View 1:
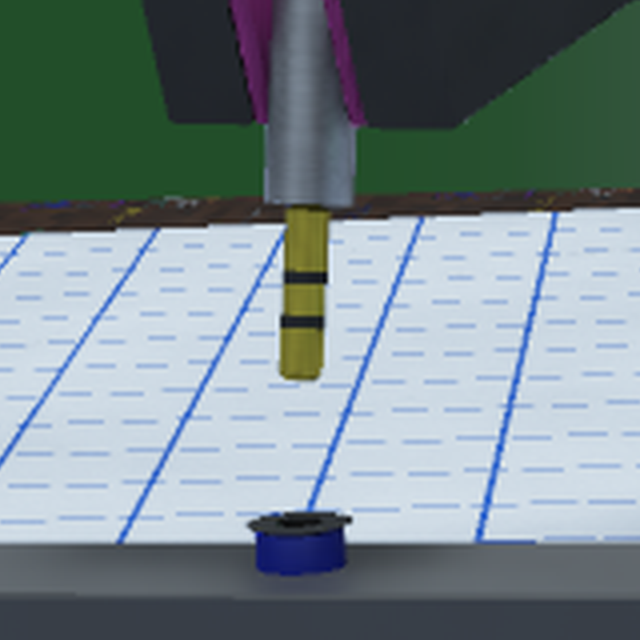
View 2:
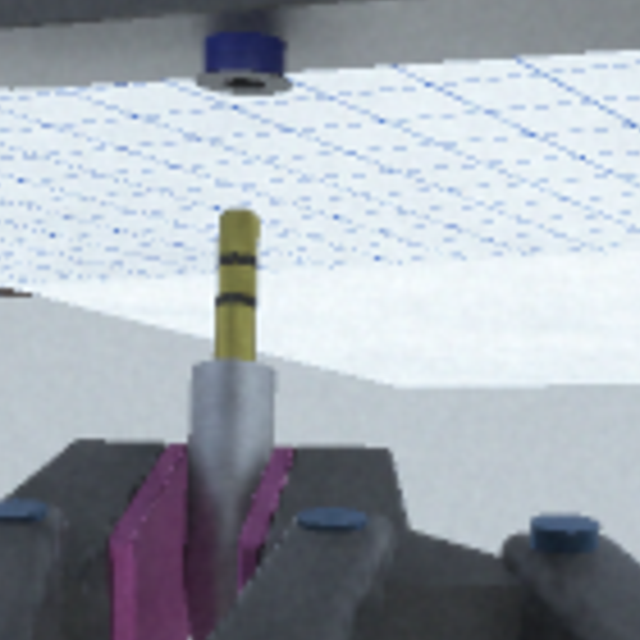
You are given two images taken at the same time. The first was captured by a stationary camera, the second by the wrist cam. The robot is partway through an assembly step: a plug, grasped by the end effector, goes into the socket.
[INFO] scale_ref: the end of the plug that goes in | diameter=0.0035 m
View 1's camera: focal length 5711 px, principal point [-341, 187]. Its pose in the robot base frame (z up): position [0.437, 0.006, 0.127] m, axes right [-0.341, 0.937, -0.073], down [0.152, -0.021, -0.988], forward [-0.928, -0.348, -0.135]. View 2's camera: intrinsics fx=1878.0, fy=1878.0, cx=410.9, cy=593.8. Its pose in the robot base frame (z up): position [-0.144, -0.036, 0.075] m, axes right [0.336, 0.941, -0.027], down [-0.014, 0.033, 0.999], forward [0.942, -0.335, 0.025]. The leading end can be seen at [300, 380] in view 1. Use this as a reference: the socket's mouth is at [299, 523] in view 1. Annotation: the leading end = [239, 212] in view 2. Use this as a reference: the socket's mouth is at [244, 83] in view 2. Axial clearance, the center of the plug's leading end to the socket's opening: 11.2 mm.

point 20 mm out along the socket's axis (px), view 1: [284, 274]
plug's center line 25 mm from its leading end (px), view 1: [314, 65]
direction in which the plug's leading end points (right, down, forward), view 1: [-0.05, 1.00, 0.00]
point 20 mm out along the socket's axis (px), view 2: [238, 317]
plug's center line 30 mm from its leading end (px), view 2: [226, 558]
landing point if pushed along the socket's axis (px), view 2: [243, 79]
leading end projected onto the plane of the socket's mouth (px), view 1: [308, 520]

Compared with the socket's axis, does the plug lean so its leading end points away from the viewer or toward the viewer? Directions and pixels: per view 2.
away

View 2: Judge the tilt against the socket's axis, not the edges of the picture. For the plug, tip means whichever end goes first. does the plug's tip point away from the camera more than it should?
yes

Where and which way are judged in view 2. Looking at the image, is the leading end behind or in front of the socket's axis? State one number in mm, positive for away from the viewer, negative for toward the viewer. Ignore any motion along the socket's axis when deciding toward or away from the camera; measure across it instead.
-1.3

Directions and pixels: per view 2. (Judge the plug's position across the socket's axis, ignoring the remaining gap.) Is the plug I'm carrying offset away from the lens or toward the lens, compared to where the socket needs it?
It's offset toward the lens.

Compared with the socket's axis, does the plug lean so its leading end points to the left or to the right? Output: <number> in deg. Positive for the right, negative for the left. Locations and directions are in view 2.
+1

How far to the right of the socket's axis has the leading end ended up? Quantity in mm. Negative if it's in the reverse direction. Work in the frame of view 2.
-0.1

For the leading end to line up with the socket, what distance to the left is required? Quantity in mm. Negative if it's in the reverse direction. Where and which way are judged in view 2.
-0.1

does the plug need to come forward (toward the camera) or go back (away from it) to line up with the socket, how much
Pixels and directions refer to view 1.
forward, 1.1 mm

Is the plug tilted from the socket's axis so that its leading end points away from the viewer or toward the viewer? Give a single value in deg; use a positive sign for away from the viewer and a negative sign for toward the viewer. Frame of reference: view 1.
-9

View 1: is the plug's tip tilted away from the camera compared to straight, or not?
no
